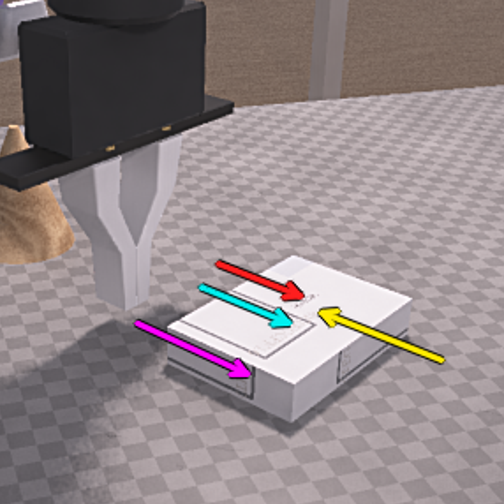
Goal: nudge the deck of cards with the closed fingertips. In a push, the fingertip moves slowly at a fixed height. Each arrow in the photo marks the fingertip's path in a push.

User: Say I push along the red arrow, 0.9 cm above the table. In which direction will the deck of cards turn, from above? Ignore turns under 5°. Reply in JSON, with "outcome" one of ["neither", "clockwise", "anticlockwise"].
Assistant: {"outcome": "clockwise"}
